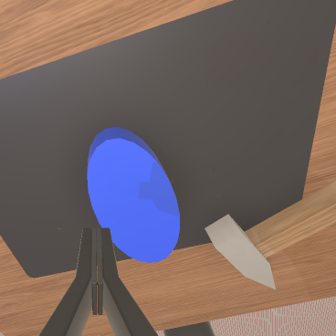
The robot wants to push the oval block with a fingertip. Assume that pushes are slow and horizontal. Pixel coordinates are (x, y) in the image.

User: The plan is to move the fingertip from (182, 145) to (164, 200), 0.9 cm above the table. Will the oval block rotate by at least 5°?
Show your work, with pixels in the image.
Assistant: In the image, it goes mostly down.
The center of mass is at (134, 202).
The push's line passes right of the center of mass.
Pushing down, right of the center of mass, turns it clockwise.
Answer: Yes.
